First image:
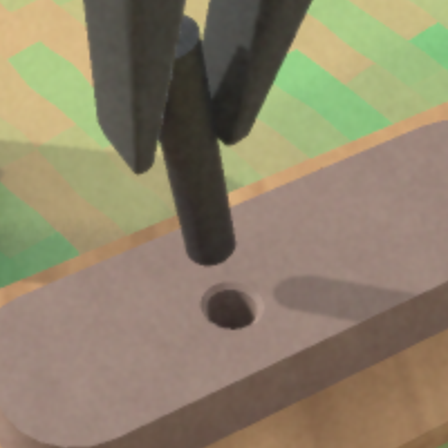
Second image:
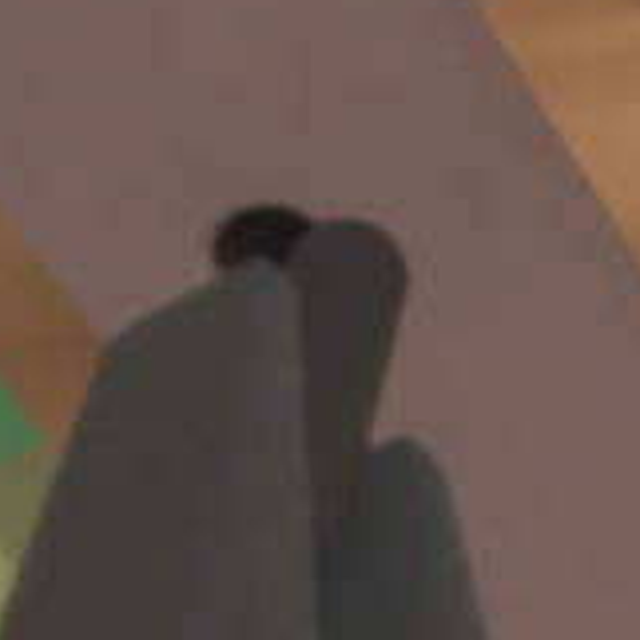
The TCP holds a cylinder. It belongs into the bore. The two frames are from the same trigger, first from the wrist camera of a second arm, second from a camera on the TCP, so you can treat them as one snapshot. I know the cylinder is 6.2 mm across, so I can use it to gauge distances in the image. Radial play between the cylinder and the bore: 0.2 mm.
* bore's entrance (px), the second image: [270, 266]
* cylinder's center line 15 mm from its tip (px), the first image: [193, 161]
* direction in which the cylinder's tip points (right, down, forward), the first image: [0.18, 0.42, 0.89]
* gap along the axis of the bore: 6.4 mm
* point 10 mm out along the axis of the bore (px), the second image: [265, 368]
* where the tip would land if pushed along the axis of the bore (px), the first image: [207, 280]
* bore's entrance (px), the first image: [232, 305]

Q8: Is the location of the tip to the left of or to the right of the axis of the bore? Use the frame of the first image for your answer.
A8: left

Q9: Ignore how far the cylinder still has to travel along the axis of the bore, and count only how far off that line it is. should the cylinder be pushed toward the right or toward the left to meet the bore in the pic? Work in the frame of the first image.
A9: toward the right
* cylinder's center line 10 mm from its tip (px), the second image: [323, 348]

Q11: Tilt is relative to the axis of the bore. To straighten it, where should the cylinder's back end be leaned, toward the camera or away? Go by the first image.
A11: It should be leaned away from the camera.

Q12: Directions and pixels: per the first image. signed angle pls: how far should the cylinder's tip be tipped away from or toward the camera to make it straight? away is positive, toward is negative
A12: -7°

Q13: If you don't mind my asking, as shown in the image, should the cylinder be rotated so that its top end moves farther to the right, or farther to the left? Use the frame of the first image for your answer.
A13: Its top end should move 10° farther to the right.

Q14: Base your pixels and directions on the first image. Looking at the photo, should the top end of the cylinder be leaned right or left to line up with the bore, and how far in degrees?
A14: Right, 10°
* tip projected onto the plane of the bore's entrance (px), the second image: [347, 215]
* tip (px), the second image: [347, 277]
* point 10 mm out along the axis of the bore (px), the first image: [239, 249]
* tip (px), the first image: [210, 245]
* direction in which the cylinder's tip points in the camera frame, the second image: [0.13, -0.41, 0.90]

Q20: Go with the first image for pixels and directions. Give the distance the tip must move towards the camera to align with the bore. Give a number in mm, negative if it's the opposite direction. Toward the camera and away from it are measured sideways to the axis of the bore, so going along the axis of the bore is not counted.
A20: 3.8

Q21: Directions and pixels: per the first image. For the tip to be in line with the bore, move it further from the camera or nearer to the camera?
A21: nearer

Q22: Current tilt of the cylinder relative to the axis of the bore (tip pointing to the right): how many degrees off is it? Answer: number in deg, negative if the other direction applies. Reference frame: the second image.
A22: 6

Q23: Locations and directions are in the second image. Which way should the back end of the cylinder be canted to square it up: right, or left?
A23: It should be canted right.

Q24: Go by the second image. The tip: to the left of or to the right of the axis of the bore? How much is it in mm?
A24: 3.9 mm right
